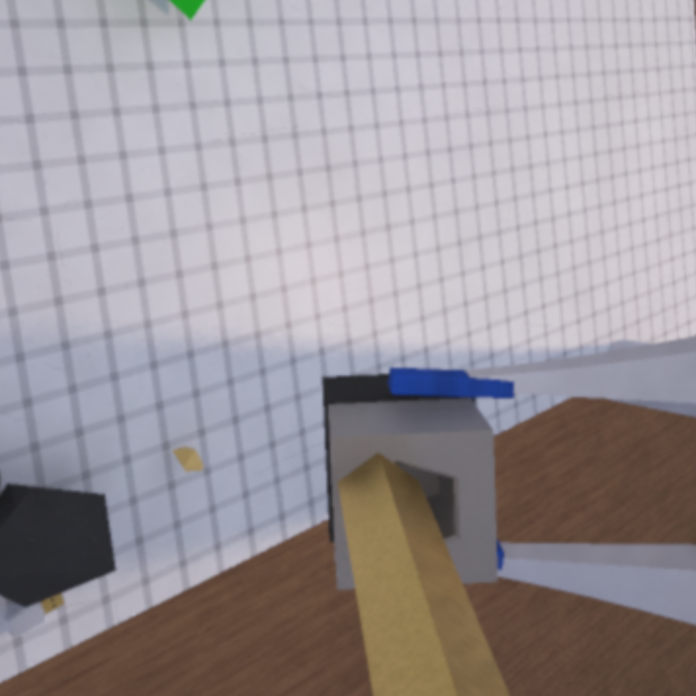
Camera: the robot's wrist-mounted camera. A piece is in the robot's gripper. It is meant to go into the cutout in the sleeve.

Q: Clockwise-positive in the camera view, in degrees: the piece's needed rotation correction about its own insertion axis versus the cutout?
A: -20.3°
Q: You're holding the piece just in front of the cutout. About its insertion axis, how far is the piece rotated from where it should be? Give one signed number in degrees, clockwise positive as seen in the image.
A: +20.3°
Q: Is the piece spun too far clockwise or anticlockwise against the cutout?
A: clockwise
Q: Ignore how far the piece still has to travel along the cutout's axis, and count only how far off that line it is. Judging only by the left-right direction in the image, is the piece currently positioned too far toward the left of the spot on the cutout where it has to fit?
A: Yes
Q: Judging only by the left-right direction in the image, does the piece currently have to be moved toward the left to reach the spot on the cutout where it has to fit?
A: No
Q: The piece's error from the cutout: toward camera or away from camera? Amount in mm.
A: Toward camera, 7 mm.
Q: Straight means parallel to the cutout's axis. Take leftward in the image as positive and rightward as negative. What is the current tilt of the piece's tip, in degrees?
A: 1.7°
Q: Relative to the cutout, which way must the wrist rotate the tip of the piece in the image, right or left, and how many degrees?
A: Right, 1.7 degrees
